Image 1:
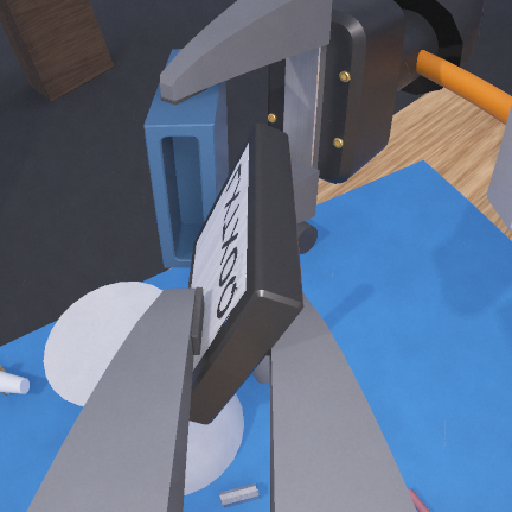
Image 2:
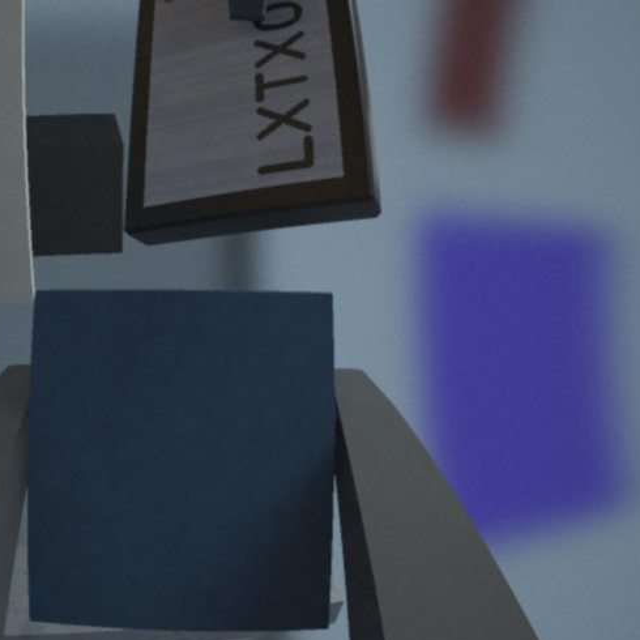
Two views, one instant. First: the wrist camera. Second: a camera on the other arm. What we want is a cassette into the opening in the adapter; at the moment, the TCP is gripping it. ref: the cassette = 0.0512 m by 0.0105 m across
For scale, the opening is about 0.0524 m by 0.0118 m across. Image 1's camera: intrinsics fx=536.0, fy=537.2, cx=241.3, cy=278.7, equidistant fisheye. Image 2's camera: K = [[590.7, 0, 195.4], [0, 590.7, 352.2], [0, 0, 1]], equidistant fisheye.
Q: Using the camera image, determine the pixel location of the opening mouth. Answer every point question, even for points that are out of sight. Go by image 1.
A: [185, 204]
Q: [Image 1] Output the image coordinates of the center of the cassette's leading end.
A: [237, 192]
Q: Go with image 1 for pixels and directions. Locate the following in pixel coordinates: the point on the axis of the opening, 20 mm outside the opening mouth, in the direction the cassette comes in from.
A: [178, 242]
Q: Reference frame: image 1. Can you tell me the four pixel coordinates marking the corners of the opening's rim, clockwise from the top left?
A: [160, 138], [197, 137], [206, 260], [175, 260]
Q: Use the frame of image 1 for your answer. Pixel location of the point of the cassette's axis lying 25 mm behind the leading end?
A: [234, 245]
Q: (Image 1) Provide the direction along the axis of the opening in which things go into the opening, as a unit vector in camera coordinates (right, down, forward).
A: [0.02, -0.70, 0.71]
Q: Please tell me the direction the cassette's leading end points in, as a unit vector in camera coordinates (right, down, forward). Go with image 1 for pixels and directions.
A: [0.02, -0.70, 0.71]
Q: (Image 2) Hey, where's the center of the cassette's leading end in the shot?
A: [247, 224]
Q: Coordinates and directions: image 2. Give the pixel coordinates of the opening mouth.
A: [183, 301]
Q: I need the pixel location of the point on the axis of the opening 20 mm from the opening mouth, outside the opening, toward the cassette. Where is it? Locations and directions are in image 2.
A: [185, 215]
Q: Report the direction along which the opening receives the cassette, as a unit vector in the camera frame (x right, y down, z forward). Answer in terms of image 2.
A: [-0.01, 0.99, -0.13]
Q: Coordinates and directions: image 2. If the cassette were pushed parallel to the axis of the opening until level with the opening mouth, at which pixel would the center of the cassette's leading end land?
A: [248, 280]
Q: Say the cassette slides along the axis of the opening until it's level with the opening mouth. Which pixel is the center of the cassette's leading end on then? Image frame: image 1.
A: [238, 172]
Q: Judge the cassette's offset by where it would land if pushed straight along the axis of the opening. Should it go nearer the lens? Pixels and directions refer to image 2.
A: No
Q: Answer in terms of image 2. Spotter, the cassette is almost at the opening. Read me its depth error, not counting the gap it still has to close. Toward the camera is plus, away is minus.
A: +18.2 mm
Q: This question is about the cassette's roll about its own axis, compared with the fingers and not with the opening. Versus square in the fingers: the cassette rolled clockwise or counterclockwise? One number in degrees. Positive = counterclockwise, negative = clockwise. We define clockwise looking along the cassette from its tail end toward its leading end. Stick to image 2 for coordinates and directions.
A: -25
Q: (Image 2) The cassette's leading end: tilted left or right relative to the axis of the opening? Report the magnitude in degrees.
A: 0 degrees
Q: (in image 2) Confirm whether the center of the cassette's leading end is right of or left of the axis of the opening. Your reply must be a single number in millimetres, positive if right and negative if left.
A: 13.0
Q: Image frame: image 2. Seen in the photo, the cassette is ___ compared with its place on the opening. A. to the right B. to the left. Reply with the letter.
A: A
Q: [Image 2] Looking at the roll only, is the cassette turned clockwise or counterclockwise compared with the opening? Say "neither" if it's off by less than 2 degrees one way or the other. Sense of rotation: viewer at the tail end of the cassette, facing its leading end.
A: Clockwise
